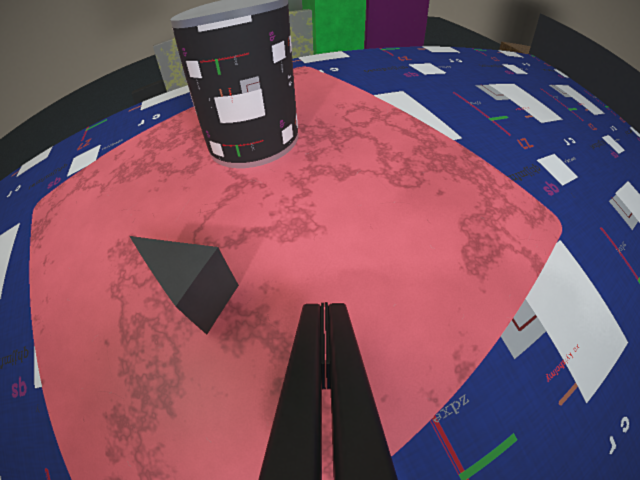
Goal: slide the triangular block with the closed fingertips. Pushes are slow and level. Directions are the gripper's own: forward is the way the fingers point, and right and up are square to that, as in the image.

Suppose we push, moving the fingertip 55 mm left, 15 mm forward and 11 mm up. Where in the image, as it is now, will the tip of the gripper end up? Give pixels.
[193, 272]

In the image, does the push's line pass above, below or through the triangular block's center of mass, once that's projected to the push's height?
Through it

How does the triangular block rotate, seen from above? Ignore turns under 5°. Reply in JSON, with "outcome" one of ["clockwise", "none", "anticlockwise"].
{"outcome": "none"}
